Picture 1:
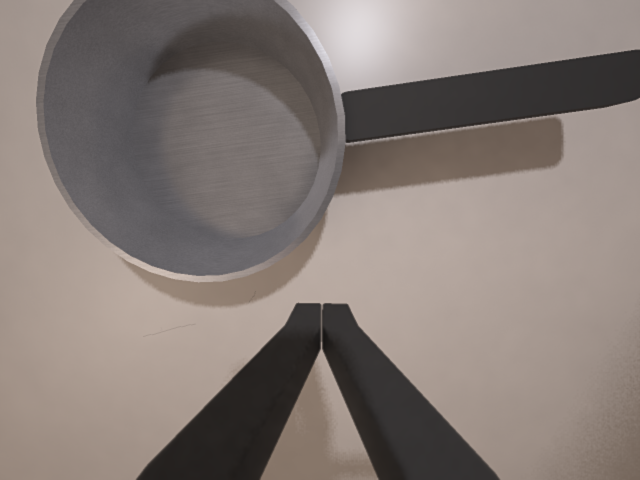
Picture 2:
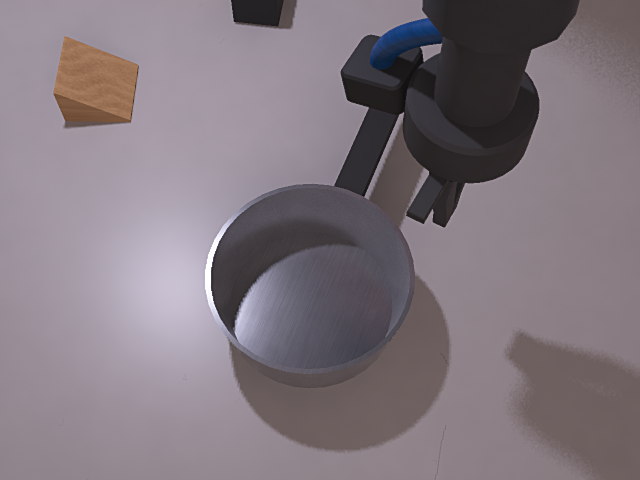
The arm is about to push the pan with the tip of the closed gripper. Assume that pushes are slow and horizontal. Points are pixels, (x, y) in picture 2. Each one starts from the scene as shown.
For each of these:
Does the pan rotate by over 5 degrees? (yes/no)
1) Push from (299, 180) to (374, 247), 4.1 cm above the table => yes
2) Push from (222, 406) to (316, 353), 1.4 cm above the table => yes
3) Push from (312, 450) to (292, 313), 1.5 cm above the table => yes
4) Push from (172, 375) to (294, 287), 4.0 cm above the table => no
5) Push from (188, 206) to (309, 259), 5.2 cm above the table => no
